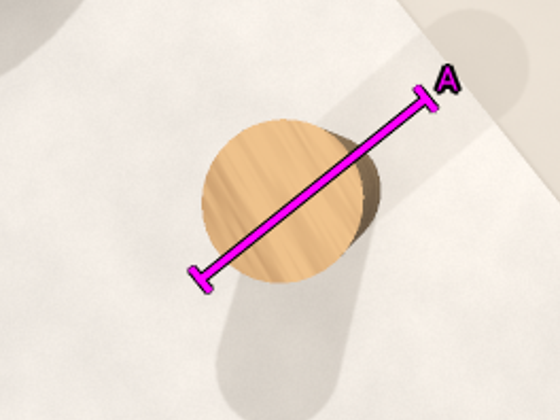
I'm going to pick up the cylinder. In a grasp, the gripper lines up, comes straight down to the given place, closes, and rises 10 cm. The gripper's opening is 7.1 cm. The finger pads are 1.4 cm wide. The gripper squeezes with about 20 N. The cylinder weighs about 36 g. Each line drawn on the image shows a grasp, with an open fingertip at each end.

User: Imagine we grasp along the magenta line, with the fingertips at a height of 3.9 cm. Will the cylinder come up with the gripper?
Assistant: Yes.
